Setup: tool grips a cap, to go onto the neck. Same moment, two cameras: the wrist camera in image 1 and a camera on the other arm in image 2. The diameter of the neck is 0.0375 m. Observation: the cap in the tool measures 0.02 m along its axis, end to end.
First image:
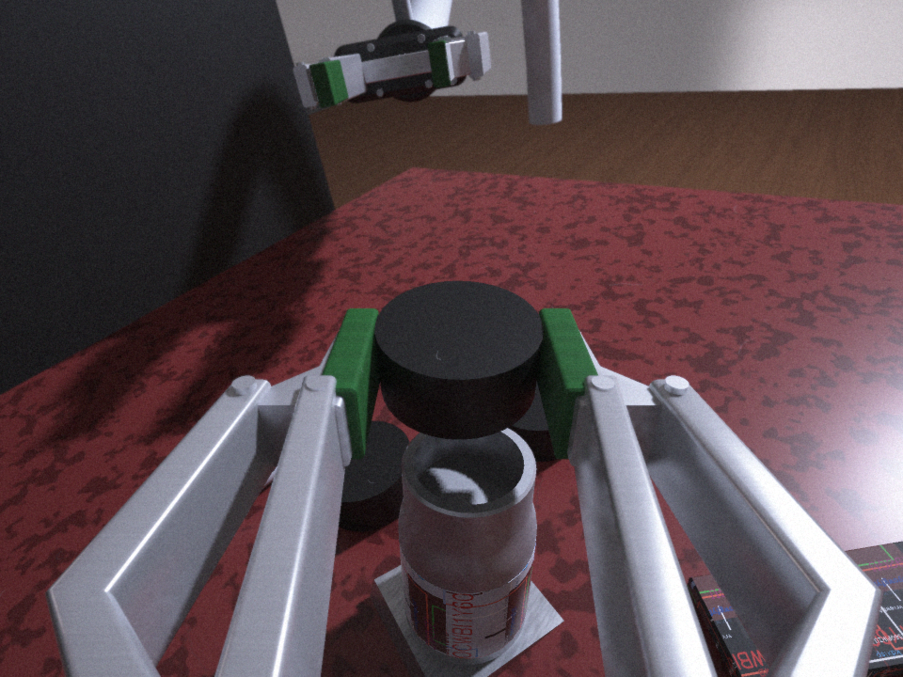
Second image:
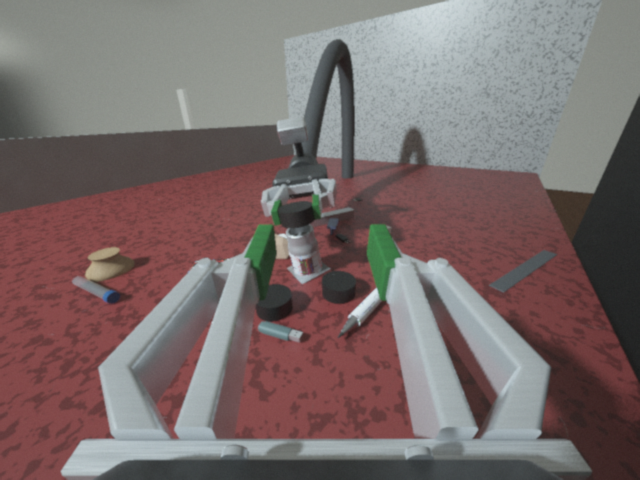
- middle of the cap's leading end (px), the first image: [458, 381]
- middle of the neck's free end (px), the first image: [468, 460]
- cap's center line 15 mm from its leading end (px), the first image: [458, 339]
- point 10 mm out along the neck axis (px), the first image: [469, 432]
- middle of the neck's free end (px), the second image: [299, 229]
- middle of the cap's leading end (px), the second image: [298, 221]
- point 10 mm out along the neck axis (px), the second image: [297, 223]
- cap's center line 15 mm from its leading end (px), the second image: [295, 210]
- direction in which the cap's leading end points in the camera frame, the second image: [0.16, 0.90, 0.41]
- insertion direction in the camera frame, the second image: [0.16, 0.85, 0.50]
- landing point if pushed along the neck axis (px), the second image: [301, 234]
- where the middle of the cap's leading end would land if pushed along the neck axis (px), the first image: [457, 430]

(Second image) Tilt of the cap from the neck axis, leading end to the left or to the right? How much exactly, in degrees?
left, 1°

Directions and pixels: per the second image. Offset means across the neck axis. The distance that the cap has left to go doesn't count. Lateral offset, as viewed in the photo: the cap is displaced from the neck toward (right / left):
Right

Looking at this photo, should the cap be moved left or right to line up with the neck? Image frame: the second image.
It should be moved left.

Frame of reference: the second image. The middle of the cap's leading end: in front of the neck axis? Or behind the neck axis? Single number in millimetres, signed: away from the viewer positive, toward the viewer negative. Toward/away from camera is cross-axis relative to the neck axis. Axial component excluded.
-12.4

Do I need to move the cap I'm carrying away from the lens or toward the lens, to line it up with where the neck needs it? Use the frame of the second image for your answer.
I need to move it away from the lens.

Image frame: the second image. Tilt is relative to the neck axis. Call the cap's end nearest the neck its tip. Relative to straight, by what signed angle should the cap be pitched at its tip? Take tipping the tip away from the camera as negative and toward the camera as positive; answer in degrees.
-6°

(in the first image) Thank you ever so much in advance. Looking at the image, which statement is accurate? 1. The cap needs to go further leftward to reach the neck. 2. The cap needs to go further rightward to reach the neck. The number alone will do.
2
